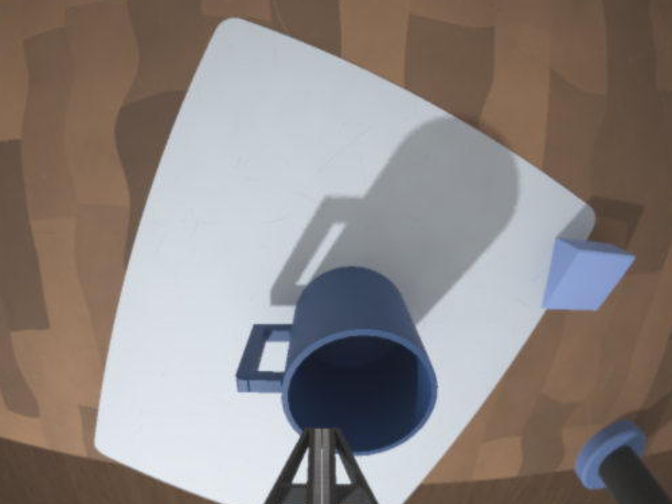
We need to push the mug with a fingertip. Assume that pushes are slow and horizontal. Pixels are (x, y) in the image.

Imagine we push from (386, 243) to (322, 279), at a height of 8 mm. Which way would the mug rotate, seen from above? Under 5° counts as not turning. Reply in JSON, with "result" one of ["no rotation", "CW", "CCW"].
{"result": "CCW"}
